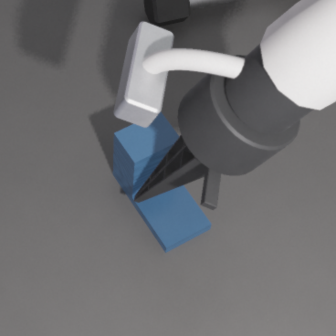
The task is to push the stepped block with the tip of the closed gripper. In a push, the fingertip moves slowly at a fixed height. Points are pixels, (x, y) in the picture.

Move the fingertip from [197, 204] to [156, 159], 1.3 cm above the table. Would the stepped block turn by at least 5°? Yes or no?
Yes
